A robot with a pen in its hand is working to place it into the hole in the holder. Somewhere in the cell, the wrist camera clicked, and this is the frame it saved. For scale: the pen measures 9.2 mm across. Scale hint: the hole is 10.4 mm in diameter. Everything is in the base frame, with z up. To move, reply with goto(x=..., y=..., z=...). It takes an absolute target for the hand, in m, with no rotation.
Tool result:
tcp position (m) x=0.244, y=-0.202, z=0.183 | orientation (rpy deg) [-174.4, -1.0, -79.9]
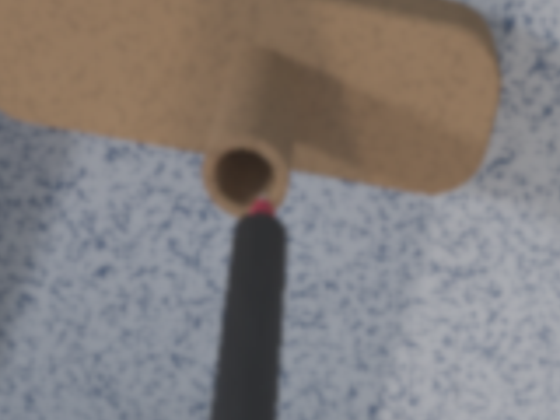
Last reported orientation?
[-174.4, -1.0, -79.9]
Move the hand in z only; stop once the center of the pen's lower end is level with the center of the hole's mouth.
goto(x=0.244, y=-0.202, z=0.181)
